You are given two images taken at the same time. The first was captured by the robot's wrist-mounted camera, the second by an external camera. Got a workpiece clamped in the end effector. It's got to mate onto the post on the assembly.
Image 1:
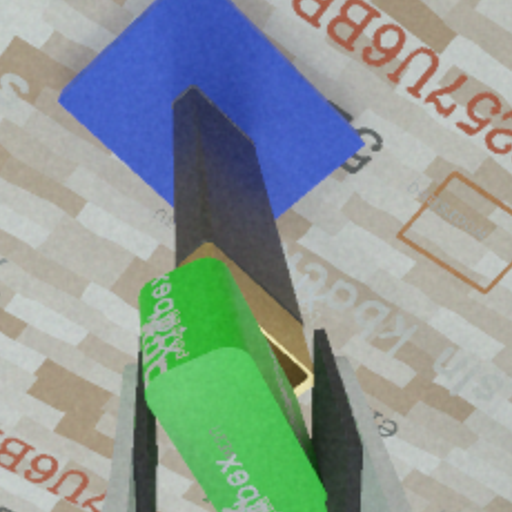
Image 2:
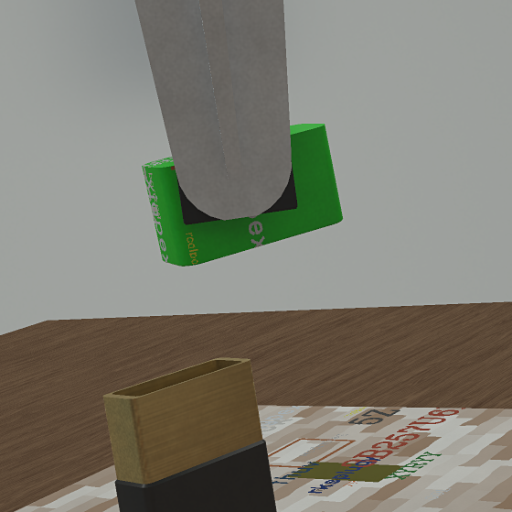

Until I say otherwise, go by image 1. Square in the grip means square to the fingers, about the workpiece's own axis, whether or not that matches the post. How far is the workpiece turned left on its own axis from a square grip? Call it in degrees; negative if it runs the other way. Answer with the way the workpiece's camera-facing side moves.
23
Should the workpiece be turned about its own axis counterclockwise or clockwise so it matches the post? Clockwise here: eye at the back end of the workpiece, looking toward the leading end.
Counterclockwise
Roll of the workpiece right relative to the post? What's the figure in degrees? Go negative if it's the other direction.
19
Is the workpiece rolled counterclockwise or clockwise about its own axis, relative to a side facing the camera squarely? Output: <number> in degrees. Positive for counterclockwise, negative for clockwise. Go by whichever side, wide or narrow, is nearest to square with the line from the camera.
14
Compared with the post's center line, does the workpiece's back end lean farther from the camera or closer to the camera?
Farther
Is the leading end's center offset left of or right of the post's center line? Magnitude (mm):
Left, 5.2 mm
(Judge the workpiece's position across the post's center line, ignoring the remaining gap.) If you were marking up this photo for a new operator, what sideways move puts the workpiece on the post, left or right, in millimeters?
Right, 5.2 mm
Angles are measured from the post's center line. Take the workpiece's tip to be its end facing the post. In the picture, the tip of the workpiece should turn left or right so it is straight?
right
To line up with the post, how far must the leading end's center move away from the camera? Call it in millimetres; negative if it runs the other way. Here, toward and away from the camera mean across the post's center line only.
20.6
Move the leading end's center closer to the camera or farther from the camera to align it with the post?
Farther
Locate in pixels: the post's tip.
(248, 348)
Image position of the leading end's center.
(221, 351)
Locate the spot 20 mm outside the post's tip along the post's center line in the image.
(259, 421)
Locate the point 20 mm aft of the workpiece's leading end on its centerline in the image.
(242, 450)
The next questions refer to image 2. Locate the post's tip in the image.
(178, 377)
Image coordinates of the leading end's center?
(253, 240)
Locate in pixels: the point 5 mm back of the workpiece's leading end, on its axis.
(248, 217)
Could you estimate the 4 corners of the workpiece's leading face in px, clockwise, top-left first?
(157, 260), (314, 214), (350, 219), (186, 268)
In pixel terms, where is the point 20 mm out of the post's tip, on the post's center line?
(163, 283)
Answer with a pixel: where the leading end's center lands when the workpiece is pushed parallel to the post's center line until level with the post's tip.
(271, 356)
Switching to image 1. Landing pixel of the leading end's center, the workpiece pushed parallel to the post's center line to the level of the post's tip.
(212, 268)
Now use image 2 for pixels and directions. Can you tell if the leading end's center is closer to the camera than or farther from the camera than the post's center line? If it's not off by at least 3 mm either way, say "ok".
Farther
